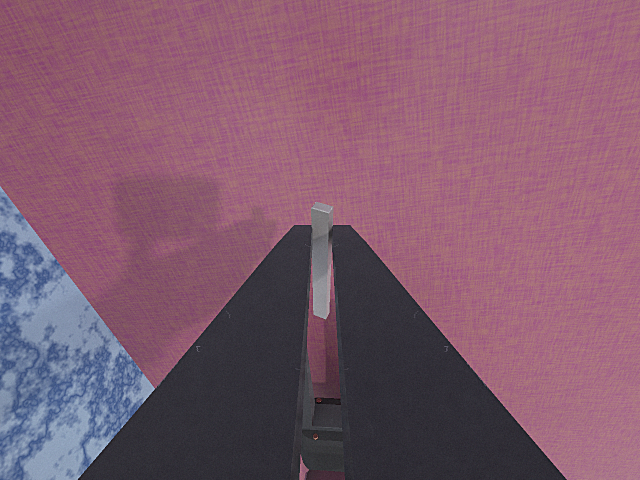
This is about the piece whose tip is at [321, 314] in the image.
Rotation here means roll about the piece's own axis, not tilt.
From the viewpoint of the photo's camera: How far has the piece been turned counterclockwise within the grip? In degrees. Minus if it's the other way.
-24
